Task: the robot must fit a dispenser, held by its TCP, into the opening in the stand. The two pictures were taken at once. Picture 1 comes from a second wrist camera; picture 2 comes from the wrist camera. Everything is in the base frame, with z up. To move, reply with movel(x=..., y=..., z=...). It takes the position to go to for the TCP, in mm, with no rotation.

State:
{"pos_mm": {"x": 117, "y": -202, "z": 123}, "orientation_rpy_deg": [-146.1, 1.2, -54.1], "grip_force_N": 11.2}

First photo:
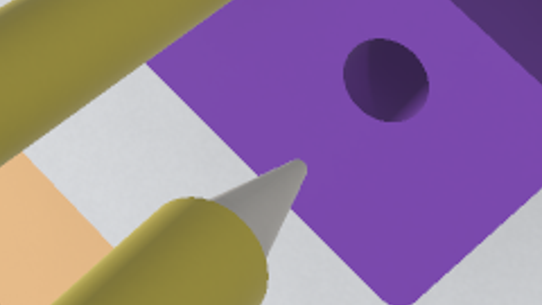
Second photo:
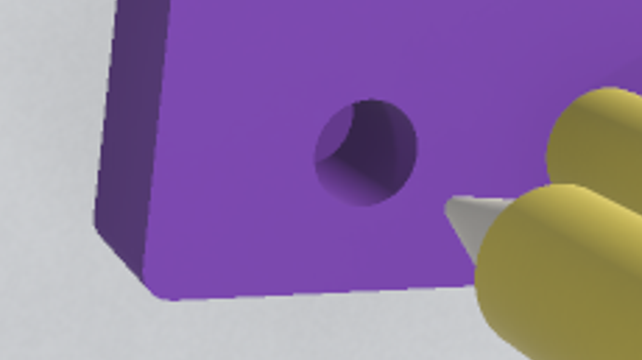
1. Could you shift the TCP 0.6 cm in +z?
movel(x=117, y=-202, z=129)
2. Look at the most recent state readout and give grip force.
11.2 N
